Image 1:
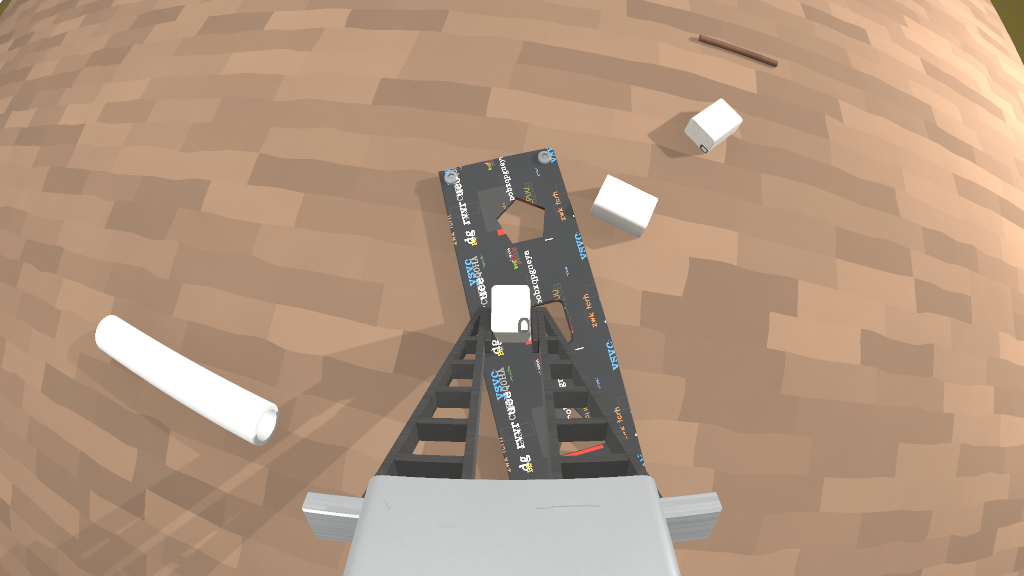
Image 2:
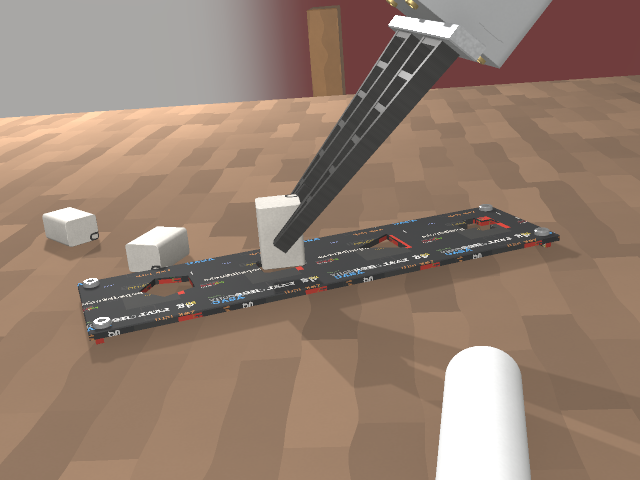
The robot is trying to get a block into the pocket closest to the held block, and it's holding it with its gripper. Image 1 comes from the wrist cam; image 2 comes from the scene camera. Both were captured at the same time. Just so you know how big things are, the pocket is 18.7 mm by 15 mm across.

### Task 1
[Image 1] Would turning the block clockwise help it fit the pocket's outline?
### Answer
No.
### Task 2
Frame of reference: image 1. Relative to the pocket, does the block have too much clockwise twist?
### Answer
Yes.
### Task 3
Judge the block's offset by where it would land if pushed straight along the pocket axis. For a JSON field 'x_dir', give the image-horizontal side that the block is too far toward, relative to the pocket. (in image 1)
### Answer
left
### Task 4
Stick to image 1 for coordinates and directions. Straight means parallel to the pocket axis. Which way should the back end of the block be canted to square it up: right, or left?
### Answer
It should be canted right.
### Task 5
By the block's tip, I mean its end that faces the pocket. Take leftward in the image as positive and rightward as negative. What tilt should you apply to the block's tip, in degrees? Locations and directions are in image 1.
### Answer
3°
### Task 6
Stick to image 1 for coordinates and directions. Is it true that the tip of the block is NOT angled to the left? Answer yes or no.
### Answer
yes
